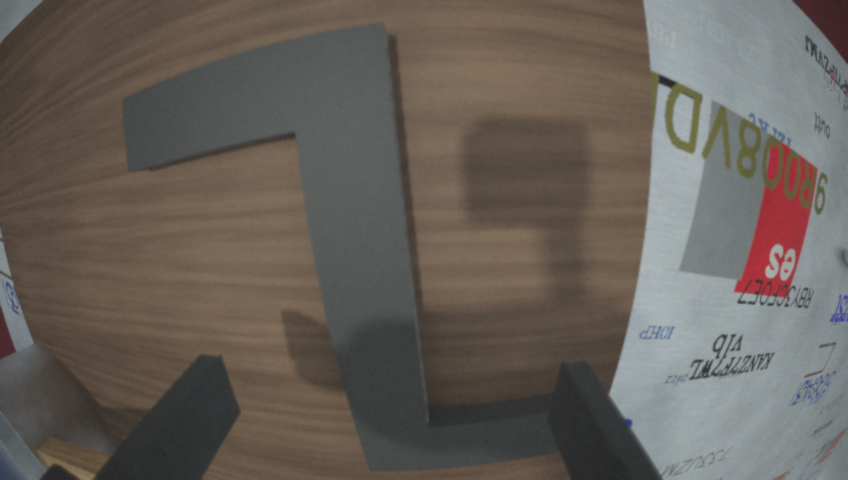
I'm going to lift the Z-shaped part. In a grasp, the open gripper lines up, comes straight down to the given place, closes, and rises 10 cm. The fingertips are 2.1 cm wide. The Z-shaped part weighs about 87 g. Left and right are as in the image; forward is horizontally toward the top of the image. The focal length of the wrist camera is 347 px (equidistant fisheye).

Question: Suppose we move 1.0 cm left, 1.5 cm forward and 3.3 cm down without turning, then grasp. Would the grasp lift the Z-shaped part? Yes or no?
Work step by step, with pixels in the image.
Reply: Open fingertips: (240, 290) and (500, 294)
Their height above the table: 0.6 cm
Way in: clear.
The fingers overlap it by 0.6 cm from their tips.
Width at the pads: 2.9 cm
Once gripped, the pads press on it head-on.
Weight: about 87 g
Center of mass: (369, 298), 0.1 cm horizontally from the middle of where it's gripped
The pads can hold that.
Answer: Yes

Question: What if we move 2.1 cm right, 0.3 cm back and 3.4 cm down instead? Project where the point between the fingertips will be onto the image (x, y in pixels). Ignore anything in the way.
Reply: (455, 342)

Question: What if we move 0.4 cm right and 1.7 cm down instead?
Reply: (402, 363)

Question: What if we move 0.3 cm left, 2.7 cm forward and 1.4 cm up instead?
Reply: (355, 338)

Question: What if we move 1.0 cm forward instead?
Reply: (382, 369)

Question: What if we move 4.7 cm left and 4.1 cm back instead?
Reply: (262, 471)

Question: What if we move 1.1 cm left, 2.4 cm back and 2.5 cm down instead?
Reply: (364, 401)

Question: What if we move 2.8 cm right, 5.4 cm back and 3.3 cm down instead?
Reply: (466, 440)
